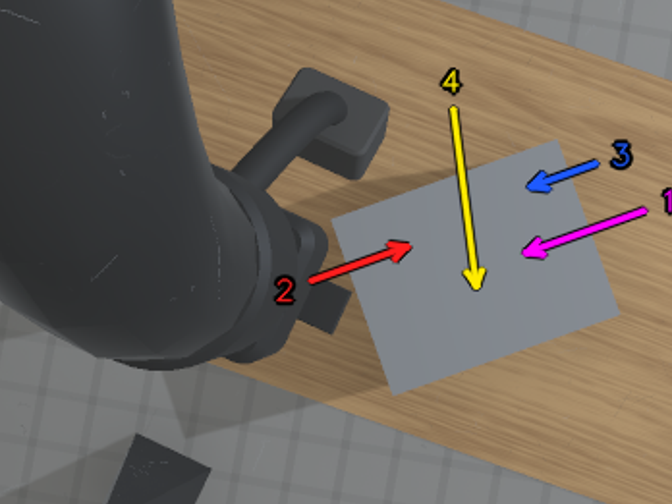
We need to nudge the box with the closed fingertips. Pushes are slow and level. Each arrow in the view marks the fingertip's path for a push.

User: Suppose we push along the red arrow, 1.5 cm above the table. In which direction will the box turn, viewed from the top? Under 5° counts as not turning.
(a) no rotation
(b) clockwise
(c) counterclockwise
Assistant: b
